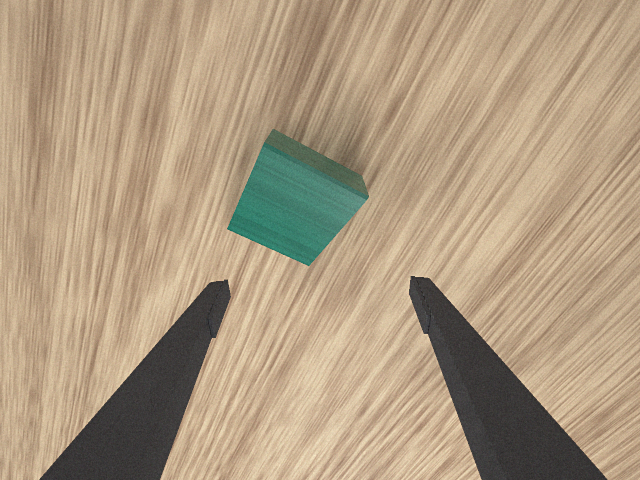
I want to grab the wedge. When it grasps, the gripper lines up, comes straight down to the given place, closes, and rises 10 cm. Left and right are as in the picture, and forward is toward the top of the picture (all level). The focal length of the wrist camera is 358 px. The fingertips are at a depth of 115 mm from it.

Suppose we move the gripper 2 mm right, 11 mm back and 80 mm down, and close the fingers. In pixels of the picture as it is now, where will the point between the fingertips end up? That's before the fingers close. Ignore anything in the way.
(323, 217)

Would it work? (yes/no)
no
